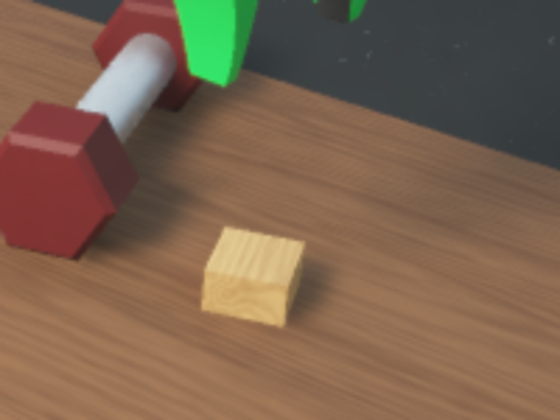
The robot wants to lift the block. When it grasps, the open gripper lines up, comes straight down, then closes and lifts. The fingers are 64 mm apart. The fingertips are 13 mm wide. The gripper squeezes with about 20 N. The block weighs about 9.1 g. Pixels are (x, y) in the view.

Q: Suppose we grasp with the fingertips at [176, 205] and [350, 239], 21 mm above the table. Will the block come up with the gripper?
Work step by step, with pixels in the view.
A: Way in: clear.
Between the pads: nothing. They close 5 mm short of it.
Answer: No.
